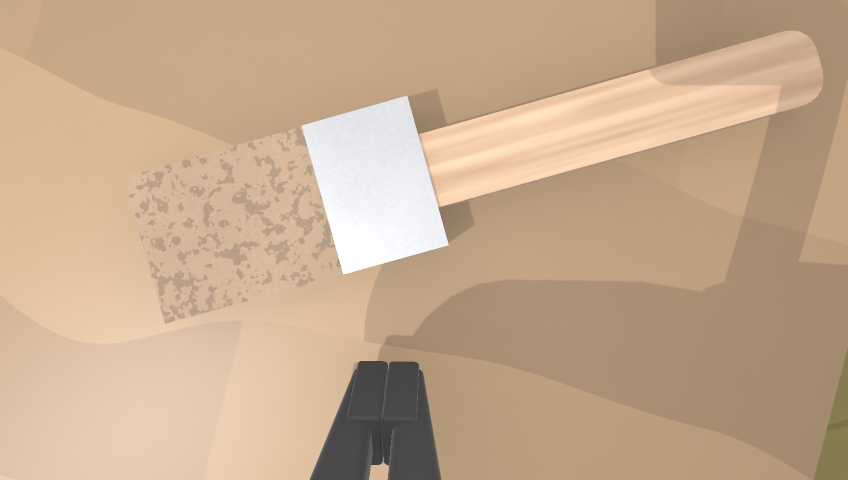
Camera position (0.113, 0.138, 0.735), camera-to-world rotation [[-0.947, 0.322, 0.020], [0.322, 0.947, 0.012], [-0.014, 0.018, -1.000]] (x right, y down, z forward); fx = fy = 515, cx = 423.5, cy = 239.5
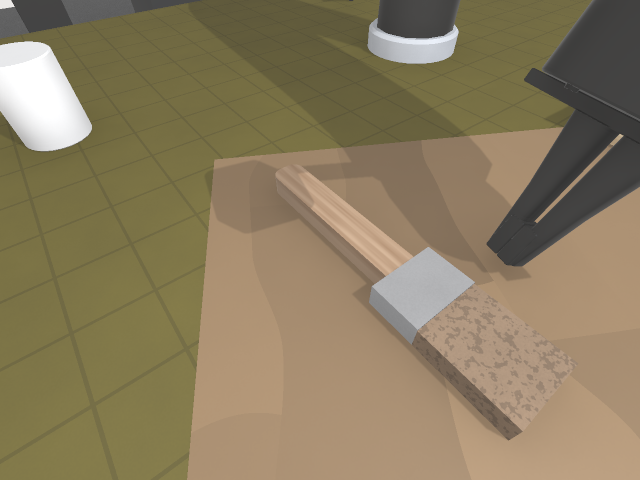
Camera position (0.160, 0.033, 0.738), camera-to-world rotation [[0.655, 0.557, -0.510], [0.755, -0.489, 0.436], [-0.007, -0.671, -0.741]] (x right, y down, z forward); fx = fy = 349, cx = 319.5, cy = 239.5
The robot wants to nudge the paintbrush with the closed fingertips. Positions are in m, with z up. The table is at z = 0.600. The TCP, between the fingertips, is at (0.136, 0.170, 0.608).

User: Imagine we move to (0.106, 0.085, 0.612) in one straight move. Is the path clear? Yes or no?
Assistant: No
